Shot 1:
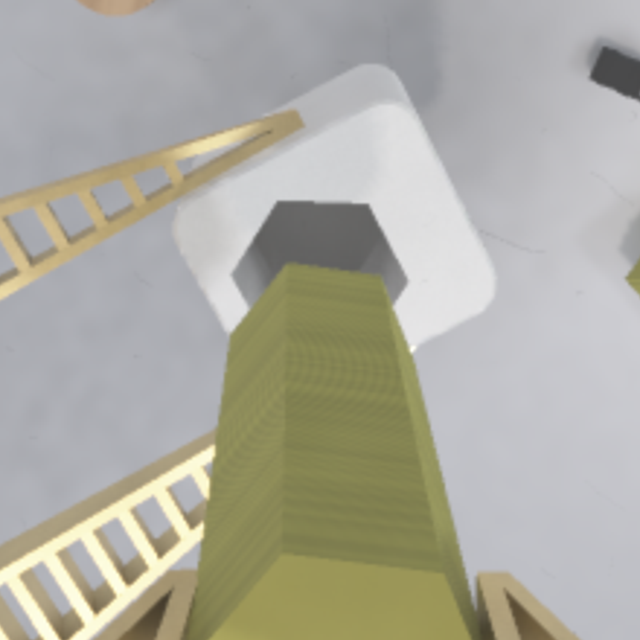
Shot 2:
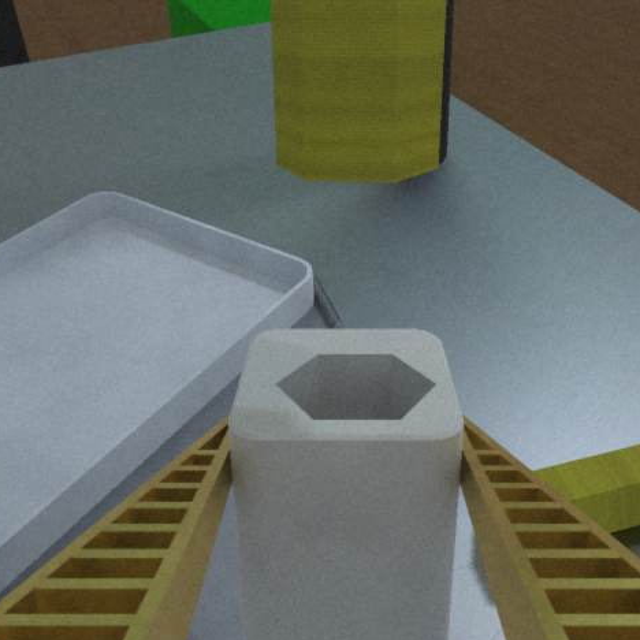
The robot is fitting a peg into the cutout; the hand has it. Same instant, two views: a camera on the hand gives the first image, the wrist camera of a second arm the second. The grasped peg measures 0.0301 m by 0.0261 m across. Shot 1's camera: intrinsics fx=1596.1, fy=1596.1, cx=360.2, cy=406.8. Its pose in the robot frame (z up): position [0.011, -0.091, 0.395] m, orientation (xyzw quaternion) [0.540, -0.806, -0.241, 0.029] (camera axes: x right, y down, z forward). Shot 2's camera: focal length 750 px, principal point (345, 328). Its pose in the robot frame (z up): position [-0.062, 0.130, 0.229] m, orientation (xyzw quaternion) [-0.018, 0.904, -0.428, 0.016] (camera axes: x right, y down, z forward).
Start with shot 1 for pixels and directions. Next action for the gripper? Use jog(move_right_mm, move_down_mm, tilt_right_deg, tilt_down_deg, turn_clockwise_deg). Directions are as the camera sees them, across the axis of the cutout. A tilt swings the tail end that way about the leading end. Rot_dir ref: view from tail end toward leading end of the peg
jog(0.3, 0.0, 0, 0, -6)
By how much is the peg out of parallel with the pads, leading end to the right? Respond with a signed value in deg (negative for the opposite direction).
-2
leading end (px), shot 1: (322, 346)
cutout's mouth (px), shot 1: (320, 278)
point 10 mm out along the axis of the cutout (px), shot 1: (320, 291)
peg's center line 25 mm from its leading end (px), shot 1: (325, 394)
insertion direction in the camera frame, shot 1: [-0.04, -0.32, 0.95]
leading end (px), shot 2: (356, 166)
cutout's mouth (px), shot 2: (356, 384)
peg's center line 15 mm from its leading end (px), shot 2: (356, 81)
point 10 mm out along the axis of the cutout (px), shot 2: (356, 340)
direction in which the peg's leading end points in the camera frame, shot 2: [0.00, 0.92, 0.40]
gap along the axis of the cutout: 0.0455 m
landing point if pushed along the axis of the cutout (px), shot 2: (355, 384)
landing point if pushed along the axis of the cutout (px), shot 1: (318, 278)
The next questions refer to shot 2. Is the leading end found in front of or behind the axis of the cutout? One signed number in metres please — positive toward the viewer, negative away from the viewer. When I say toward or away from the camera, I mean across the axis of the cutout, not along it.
0.0003
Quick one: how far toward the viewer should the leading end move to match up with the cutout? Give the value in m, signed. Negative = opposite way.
-0.0003
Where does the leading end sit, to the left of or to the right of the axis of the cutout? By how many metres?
left, 0.0001 m
